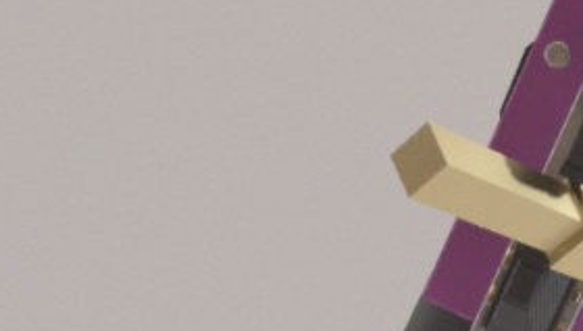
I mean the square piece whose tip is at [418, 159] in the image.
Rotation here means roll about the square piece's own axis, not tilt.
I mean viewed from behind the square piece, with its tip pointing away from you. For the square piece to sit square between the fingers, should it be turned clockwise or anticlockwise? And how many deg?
27° clockwise
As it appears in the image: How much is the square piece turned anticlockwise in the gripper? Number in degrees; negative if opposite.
-27
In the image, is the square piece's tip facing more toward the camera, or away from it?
Toward
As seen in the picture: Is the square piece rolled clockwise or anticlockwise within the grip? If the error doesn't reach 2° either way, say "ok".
Clockwise
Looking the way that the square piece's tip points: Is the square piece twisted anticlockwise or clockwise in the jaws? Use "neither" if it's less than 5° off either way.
Anticlockwise
